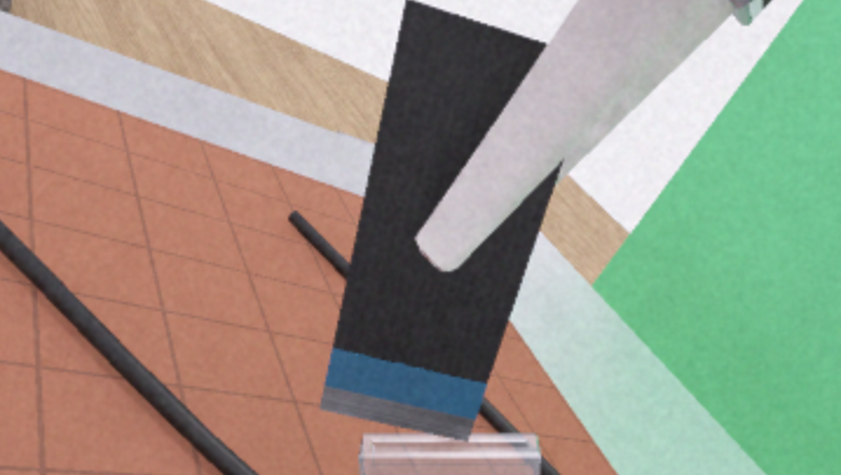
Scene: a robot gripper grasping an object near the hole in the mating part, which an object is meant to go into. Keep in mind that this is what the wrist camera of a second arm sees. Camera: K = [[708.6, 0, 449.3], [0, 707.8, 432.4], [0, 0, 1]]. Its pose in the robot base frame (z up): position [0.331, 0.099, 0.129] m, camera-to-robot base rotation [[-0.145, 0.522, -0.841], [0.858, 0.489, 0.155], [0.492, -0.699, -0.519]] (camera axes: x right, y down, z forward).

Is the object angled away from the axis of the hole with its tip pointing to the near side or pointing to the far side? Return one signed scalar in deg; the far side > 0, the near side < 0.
-5

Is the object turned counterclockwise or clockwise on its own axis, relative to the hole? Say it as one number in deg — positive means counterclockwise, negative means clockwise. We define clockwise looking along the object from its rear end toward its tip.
1

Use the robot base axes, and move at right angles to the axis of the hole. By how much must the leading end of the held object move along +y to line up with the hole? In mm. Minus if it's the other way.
7

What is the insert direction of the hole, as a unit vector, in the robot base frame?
[-0.08, 0.49, -0.87]

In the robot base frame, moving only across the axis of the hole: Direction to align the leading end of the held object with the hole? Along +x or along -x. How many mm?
-x, 1 mm

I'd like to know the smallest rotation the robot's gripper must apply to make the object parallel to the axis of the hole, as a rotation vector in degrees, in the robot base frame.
[15, 7, 3]

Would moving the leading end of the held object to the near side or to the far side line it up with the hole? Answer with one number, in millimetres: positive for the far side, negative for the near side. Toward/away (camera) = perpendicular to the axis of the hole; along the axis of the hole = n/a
-1

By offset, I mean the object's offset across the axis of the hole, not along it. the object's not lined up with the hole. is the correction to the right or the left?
to the right

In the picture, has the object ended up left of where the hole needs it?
Yes

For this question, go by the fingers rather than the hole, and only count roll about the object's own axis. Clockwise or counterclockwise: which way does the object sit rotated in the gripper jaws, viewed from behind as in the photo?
Counterclockwise

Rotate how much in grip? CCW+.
-26°

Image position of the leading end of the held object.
(394, 424)

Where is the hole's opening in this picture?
(449, 443)

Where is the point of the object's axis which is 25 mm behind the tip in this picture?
(439, 264)

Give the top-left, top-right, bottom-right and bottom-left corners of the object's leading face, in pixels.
(319, 406), (467, 438), (467, 442), (319, 409)

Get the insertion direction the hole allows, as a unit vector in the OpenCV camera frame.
[0.00, 0.81, 0.59]

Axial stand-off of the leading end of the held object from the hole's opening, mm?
3 mm

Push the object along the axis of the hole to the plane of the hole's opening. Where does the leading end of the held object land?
(395, 441)
